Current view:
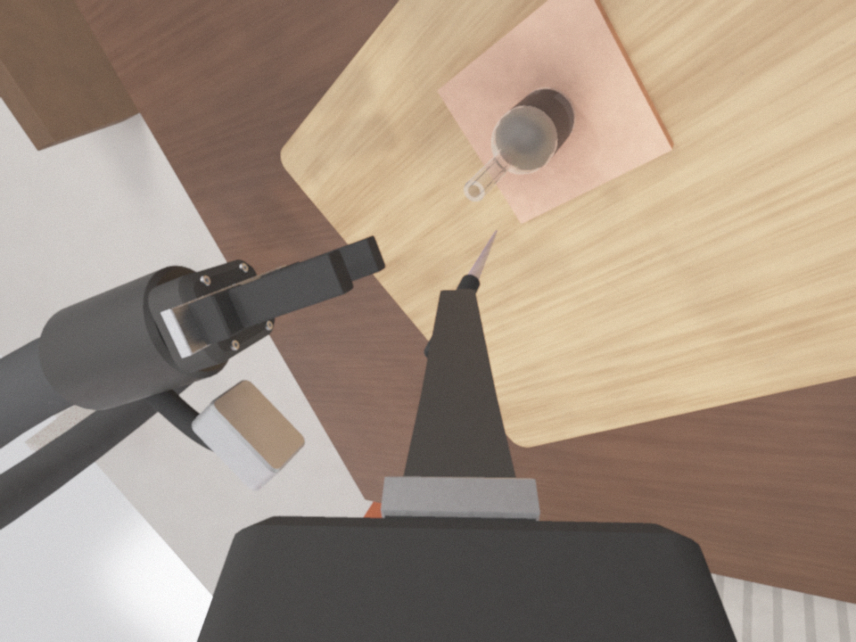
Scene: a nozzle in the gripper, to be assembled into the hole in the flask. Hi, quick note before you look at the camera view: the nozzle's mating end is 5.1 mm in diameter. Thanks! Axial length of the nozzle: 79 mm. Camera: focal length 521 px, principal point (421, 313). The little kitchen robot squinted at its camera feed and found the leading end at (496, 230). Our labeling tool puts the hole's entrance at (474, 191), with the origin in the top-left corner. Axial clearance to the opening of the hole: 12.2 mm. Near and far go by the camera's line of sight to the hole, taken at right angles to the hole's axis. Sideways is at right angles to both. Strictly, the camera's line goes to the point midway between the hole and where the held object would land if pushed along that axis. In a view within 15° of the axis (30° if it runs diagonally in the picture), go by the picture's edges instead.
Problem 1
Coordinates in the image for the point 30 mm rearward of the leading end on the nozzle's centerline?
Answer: (476, 271)
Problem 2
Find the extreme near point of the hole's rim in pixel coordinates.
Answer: (477, 186)
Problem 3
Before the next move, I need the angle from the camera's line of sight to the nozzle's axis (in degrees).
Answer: 36°
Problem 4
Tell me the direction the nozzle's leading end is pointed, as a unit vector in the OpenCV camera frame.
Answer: [0.37, -0.64, 0.67]
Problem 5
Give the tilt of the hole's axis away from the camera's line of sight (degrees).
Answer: 32°
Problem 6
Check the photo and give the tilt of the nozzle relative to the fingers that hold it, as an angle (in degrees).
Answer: 20°
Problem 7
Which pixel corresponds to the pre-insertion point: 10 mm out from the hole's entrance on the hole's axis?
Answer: (465, 200)
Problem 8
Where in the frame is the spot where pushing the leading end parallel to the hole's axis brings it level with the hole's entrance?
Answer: (506, 219)
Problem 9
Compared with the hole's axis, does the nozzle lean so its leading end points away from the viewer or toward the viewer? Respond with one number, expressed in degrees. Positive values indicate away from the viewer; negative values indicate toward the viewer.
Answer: -1
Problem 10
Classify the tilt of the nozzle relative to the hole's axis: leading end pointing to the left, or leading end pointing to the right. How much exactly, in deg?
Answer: Left, 7°
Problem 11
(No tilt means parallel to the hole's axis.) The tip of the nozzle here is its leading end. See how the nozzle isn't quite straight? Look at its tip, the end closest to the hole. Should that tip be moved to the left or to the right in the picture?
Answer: Right
